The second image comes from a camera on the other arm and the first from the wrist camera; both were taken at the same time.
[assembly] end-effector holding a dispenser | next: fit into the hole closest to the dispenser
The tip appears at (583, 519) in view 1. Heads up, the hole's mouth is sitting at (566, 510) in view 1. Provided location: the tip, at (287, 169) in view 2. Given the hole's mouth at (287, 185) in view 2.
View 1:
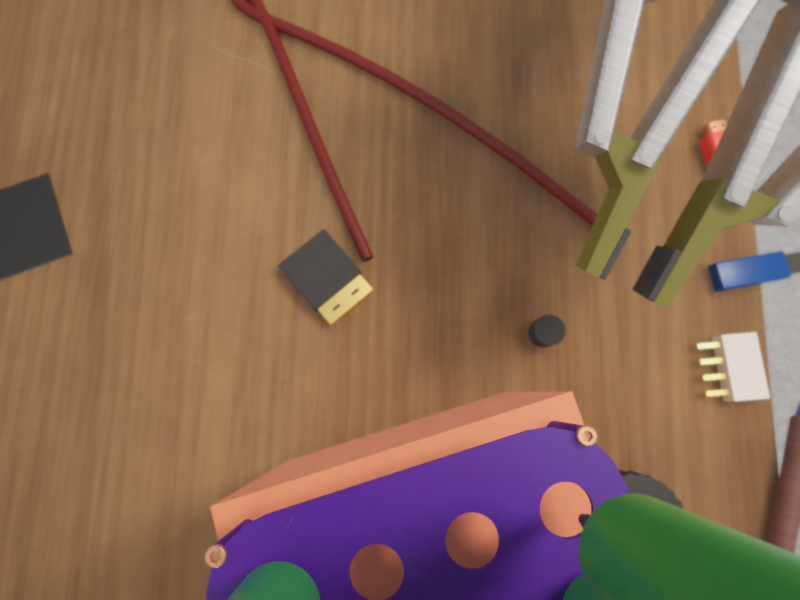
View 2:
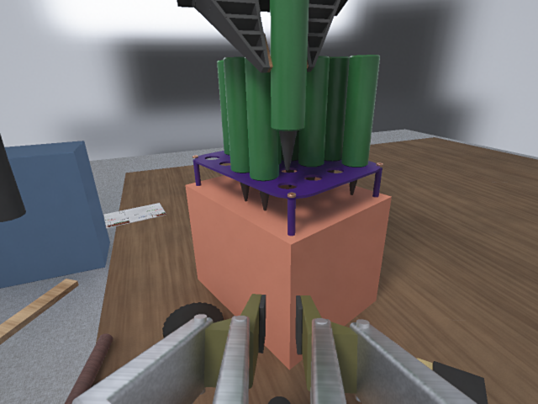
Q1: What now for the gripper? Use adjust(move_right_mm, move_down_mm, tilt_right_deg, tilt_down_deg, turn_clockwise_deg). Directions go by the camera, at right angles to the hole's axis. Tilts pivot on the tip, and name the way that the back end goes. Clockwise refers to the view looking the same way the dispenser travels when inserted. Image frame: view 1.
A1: adjust(-0.2, 0.3, 0, 0, 0)
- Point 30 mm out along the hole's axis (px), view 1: (617, 544)
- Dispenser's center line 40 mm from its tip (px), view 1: (674, 580)
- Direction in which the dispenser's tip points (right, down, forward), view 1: [0.00, 0.18, 0.98]
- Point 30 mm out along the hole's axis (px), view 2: (287, 140)
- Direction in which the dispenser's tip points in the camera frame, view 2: [0.01, 0.92, 0.39]
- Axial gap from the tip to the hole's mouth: 11 mm
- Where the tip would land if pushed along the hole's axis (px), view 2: (287, 185)
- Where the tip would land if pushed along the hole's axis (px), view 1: (567, 508)
